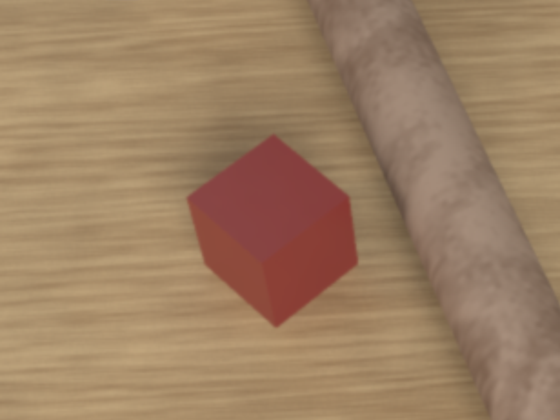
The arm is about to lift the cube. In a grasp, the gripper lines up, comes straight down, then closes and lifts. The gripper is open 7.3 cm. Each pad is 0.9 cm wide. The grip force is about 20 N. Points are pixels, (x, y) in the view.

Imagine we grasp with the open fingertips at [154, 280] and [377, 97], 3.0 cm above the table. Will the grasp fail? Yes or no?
Yes
